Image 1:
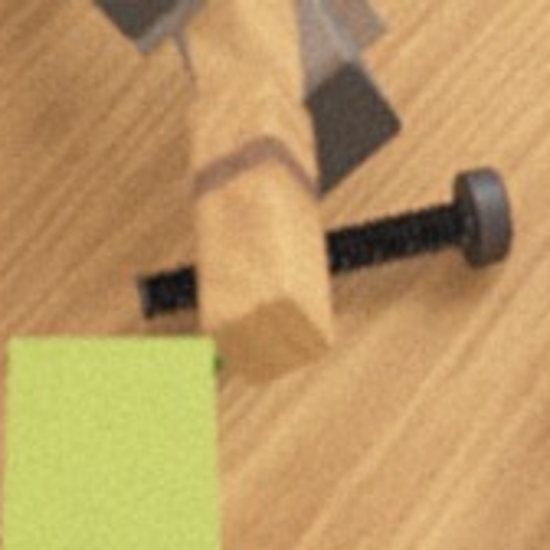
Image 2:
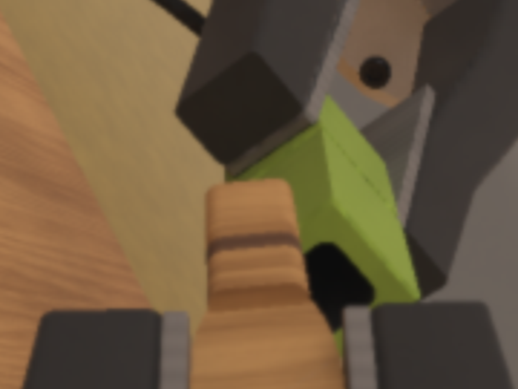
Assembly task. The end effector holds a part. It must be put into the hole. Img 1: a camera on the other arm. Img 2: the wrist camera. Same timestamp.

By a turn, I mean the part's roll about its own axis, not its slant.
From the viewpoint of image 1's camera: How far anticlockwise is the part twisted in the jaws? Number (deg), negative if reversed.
-4
